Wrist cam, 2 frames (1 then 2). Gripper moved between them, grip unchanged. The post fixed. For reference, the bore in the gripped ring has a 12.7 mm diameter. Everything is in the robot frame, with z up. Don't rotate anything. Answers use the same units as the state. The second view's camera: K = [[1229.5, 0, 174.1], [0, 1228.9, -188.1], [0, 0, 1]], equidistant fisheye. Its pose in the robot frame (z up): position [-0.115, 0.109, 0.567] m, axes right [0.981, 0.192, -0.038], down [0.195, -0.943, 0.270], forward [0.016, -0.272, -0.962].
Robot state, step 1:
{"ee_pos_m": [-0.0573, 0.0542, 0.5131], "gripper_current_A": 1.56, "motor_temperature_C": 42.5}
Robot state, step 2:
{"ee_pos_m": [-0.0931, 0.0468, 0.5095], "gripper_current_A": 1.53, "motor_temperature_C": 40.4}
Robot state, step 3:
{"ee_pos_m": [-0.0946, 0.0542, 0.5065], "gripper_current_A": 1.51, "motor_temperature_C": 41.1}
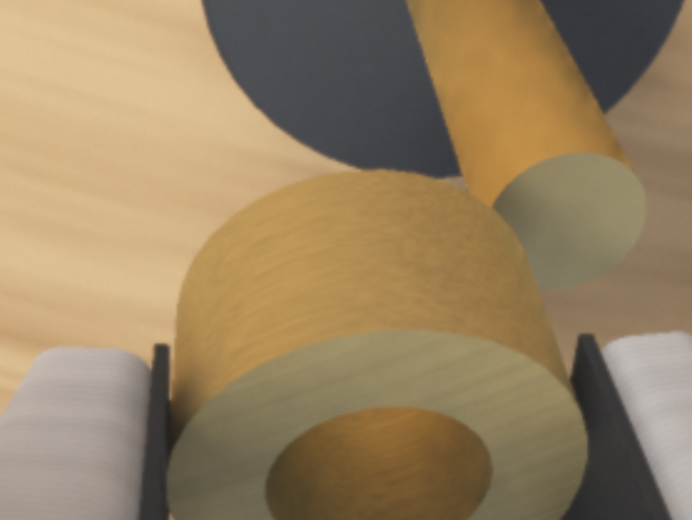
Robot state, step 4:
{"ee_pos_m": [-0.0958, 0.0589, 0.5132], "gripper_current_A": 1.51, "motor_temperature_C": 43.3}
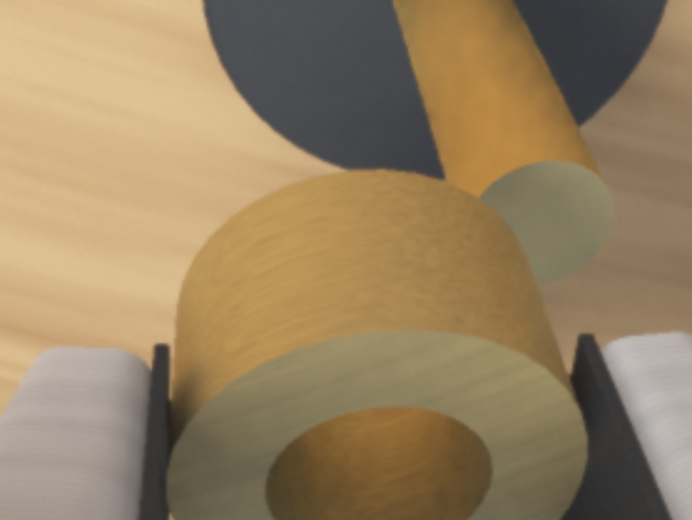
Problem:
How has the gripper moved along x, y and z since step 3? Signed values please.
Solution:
[-0.0012, 0.0047, 0.0067]

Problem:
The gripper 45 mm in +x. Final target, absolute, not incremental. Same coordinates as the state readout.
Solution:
[-0.0508, 0.0589, 0.5132]

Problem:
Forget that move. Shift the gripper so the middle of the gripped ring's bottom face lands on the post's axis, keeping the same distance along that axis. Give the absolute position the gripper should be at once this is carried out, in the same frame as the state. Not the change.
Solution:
[-0.0803, 0.0602, 0.5132]
